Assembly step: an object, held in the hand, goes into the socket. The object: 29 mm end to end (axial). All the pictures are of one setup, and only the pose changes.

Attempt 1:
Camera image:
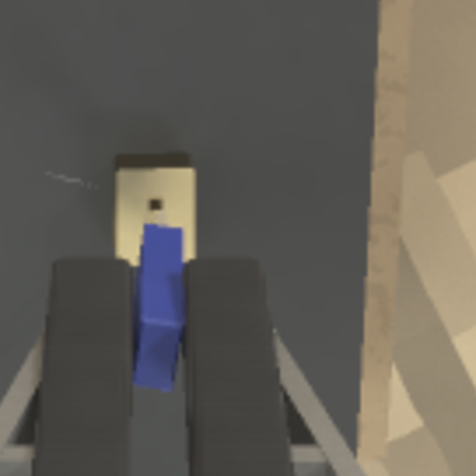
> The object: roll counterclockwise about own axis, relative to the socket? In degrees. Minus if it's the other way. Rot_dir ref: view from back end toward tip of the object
-9
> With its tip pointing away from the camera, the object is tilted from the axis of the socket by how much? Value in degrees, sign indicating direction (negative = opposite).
2

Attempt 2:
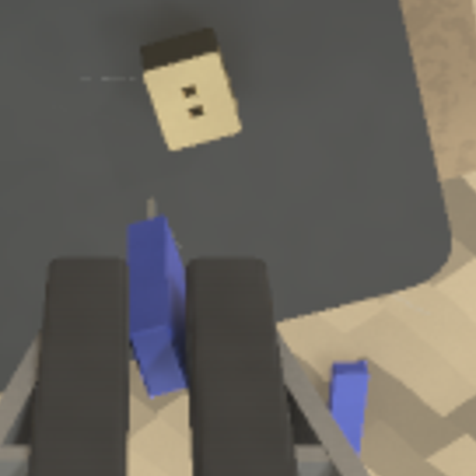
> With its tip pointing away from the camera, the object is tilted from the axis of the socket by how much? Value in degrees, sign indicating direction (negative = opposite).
15

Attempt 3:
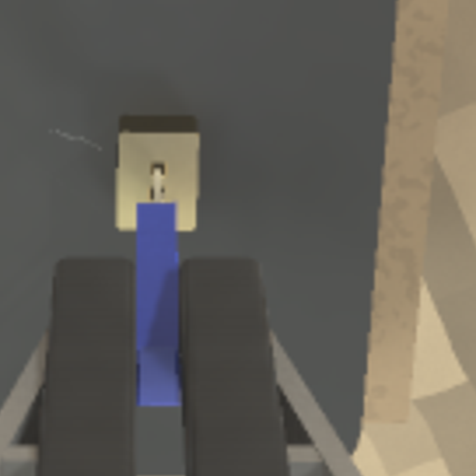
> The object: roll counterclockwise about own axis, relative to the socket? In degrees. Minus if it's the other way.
3
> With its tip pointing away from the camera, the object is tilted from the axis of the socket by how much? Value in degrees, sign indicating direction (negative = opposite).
-9

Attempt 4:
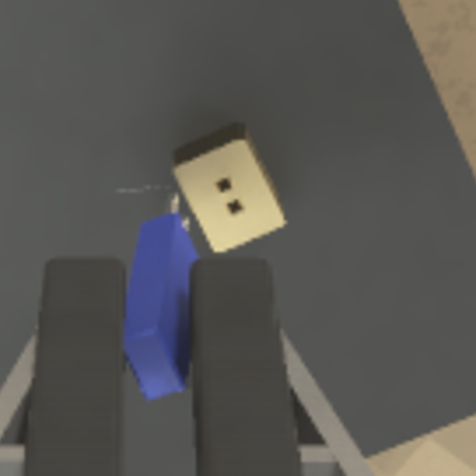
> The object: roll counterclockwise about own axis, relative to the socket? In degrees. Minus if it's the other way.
-3
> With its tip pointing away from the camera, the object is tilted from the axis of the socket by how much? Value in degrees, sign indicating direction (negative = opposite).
-1

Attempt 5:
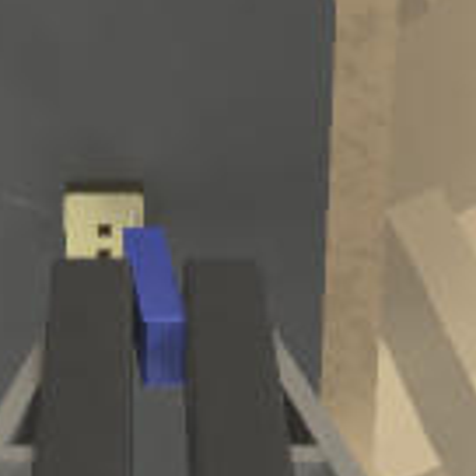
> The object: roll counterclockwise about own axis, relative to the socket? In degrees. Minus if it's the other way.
0
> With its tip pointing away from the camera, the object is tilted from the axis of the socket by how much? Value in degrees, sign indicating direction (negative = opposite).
1

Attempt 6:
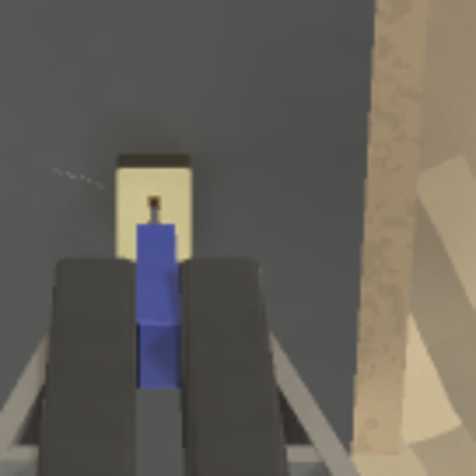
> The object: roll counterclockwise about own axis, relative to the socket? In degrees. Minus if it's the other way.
0
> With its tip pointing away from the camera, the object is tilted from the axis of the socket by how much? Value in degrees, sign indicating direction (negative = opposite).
0

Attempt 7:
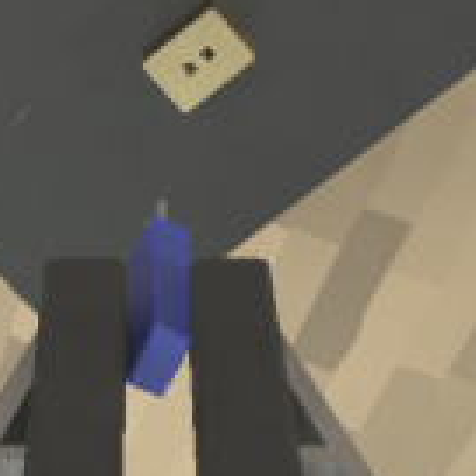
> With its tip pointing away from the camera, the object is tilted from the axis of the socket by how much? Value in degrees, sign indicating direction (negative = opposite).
0

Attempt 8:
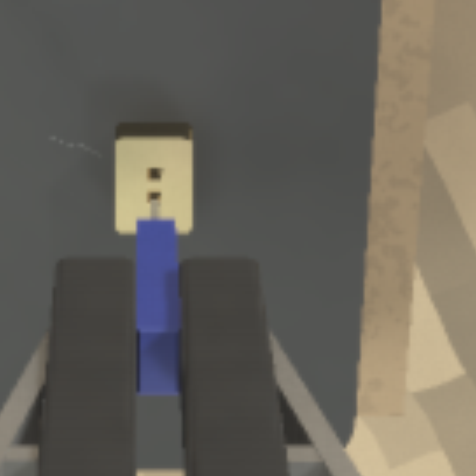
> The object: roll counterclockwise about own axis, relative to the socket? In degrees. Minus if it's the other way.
0
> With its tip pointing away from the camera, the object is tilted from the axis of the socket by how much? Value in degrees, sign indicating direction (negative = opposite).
0
